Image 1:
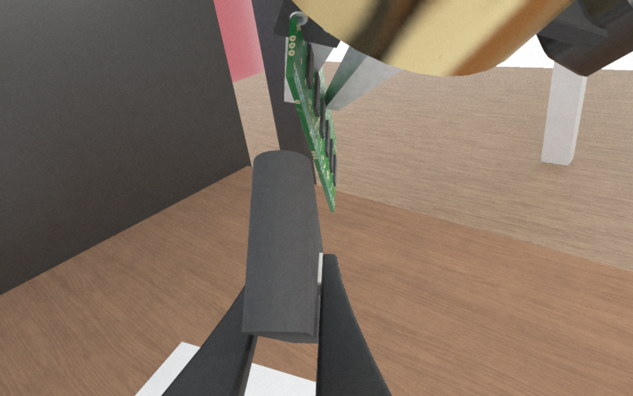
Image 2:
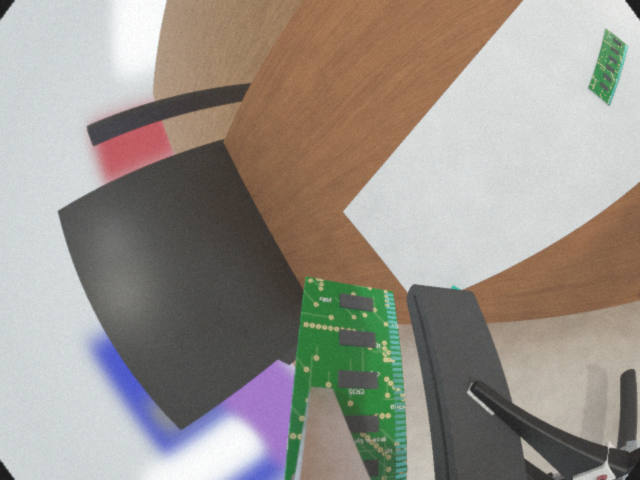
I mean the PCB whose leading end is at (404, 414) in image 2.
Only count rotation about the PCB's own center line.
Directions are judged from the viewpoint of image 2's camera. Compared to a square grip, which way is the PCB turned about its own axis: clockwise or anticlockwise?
Clockwise
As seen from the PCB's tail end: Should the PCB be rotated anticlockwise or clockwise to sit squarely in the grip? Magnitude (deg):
Anticlockwise, 26°
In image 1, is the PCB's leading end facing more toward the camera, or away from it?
Toward
